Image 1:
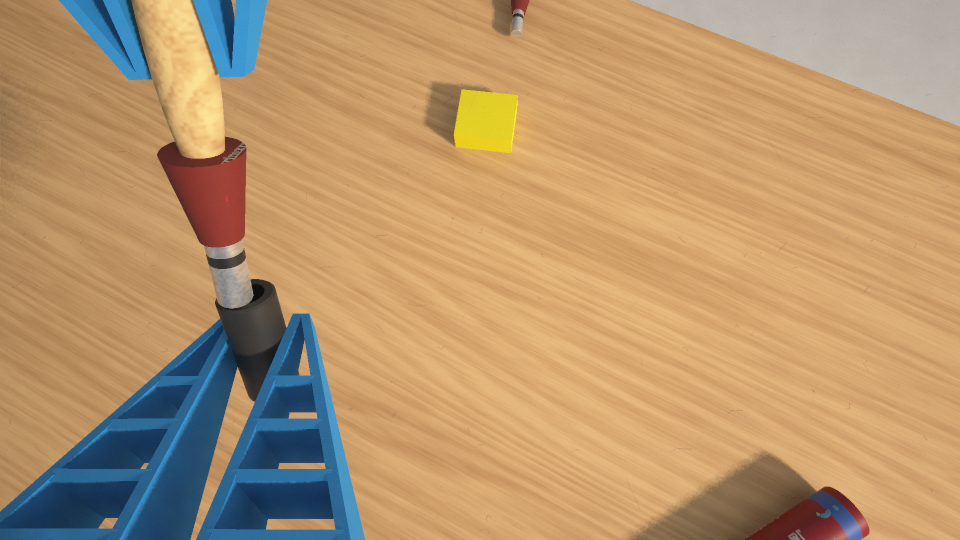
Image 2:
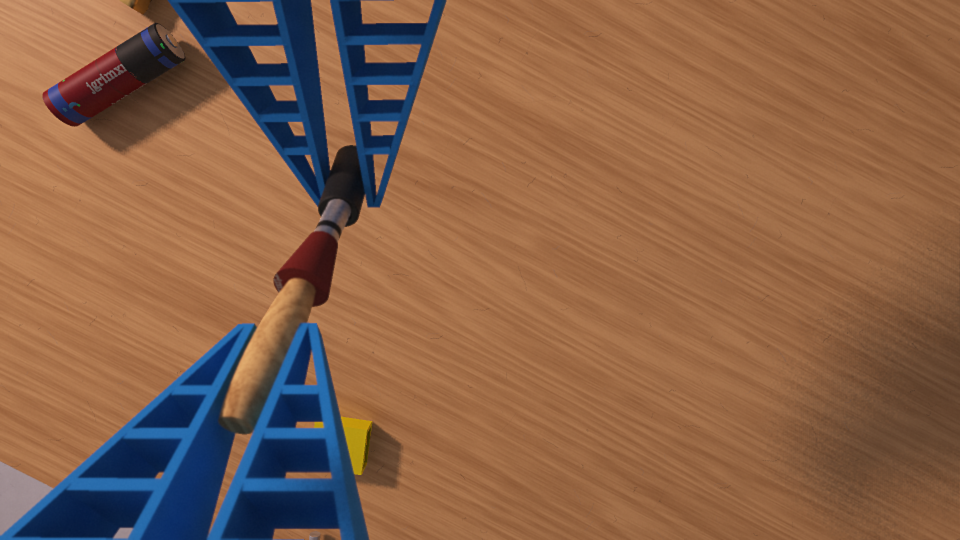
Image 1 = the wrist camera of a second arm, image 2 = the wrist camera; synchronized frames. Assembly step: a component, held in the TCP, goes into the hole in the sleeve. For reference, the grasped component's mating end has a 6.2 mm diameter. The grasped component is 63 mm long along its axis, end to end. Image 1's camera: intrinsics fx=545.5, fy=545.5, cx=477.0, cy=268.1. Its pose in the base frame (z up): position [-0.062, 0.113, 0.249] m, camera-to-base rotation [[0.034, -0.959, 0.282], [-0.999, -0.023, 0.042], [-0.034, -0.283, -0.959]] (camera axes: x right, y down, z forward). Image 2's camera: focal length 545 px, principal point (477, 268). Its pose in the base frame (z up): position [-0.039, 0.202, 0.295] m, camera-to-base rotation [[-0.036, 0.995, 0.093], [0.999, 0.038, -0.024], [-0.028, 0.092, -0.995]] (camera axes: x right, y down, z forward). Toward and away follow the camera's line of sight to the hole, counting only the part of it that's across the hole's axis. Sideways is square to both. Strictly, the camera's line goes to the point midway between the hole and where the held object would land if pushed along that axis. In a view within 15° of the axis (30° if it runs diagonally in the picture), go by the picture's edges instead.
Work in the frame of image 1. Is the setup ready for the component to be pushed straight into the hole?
No. Swing the component's back end 4 degrees to the left and 4 degrees further from the camera, pivoting on its tip. Shift the component 2 mm to the right and 1 mm further from the camera. Then push it straight in.
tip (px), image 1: (235, 298)
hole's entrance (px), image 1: (245, 294)
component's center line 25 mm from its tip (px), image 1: (208, 174)
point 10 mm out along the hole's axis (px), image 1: (230, 248)
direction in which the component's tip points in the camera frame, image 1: [-0.07, 0.83, 0.56]
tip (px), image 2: (339, 207)
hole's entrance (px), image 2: (338, 212)
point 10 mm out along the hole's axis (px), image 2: (330, 238)
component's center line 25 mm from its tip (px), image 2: (307, 275)
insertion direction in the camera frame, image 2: [0.02, -0.71, 0.70]
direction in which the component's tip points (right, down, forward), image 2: [0.12, -0.70, 0.70]
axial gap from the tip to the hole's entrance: 0 mm
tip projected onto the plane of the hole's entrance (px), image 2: (340, 206)
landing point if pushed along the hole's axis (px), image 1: (236, 300)

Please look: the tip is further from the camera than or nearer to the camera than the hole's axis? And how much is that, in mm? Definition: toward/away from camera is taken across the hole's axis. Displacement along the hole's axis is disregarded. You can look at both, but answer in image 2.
2 mm nearer

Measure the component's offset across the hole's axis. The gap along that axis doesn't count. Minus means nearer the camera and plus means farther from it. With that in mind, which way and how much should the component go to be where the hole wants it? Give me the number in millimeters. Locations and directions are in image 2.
+2 mm
